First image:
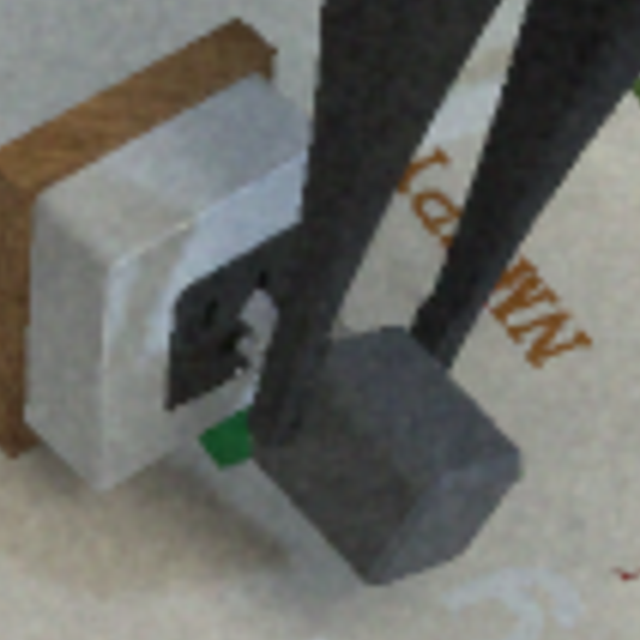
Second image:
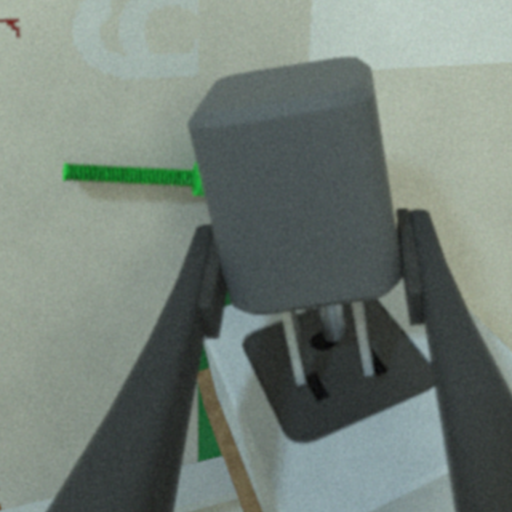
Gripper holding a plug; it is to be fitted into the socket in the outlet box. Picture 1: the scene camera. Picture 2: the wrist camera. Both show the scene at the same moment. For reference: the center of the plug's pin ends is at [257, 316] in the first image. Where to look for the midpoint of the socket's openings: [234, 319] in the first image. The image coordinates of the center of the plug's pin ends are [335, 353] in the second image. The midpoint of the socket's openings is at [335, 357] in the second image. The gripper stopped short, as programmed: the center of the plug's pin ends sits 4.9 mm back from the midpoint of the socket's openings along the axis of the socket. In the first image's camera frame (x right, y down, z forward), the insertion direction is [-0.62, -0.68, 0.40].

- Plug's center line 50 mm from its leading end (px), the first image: [431, 504]
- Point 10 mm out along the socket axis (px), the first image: [268, 351]
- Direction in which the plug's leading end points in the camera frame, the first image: [-0.61, -0.74, 0.28]
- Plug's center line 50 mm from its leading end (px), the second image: [288, 112]
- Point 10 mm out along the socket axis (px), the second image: [329, 319]
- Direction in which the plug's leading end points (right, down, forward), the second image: [0.16, 0.94, 0.30]
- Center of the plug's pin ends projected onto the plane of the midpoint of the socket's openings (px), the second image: [338, 372]
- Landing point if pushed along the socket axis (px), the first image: [240, 301]

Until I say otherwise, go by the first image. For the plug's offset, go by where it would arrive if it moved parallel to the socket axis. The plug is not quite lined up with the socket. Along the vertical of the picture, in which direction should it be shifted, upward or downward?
Downward

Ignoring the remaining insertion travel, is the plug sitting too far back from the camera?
No.

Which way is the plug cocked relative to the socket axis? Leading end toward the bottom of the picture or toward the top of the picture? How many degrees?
Up, 4 degrees

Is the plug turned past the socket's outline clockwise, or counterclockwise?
clockwise

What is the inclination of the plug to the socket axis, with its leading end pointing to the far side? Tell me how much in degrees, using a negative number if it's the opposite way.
-6

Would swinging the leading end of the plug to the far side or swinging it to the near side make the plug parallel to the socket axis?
Far side

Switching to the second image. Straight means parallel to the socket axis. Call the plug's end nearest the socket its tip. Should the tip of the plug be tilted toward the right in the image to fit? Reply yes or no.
no

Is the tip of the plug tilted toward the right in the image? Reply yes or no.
yes
